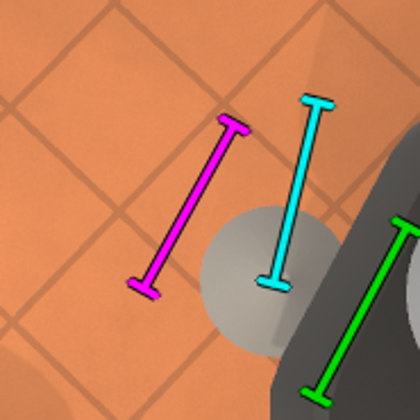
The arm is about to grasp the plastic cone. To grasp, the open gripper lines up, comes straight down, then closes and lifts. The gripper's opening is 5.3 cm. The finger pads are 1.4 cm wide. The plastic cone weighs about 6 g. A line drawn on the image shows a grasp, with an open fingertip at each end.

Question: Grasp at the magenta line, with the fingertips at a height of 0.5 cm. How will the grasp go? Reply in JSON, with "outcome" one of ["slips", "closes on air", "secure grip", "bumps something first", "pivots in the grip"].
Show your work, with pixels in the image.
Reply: Open fingertips: (143, 288) and (234, 124)
Way in: clear.
Between the pads: nothing. They close 1.2 cm to the side of it.
Answer: {"outcome": "closes on air"}
